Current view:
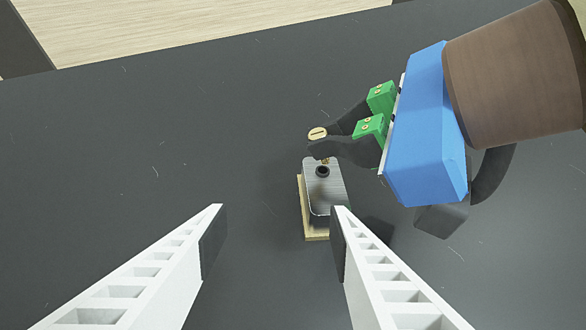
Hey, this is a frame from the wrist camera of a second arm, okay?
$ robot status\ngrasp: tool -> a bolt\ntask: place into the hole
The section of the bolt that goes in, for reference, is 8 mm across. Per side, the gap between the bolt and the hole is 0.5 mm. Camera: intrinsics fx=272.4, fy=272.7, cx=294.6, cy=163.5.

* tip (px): (325, 161)
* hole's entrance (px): (322, 169)
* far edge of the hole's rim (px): (323, 166)
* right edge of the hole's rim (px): (327, 170)
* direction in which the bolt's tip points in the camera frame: [0.28, 0.70, 0.66]
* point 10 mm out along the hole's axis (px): (324, 161)
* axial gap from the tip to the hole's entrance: 11.8 mm
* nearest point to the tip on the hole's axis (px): (324, 160)

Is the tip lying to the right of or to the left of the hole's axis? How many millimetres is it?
1.1 mm right

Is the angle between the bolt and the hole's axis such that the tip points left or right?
right

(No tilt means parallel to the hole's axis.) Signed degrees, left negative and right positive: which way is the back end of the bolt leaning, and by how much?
-19°
